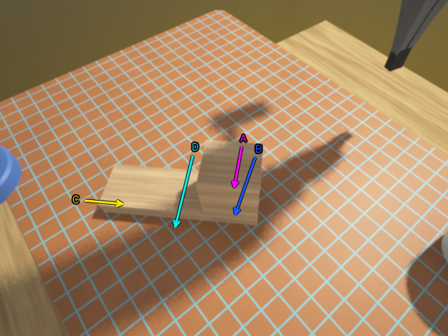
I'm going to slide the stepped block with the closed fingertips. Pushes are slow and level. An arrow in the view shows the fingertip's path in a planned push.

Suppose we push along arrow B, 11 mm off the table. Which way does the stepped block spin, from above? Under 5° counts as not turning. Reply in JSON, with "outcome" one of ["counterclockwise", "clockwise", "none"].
{"outcome": "clockwise"}
